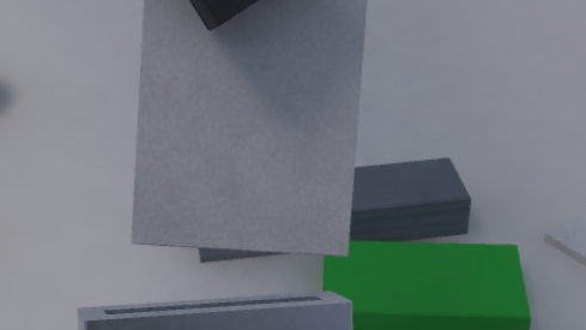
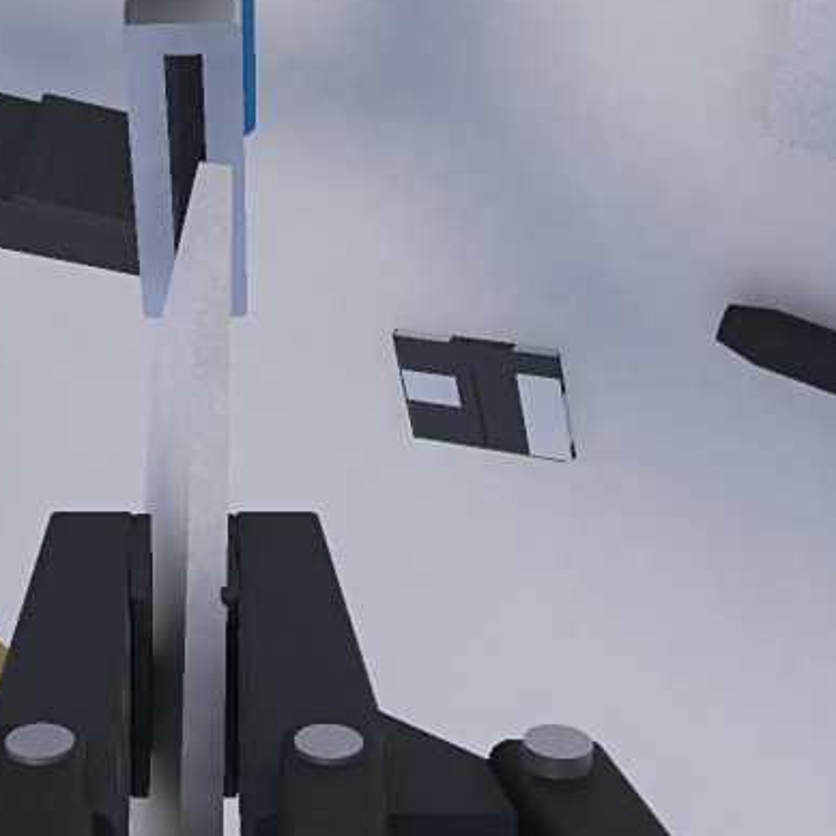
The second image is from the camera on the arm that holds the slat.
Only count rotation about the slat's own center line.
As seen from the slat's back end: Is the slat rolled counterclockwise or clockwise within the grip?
clockwise
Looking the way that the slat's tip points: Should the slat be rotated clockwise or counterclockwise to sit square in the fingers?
counterclockwise
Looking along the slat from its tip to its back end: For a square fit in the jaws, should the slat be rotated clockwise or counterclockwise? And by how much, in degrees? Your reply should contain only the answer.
9° clockwise
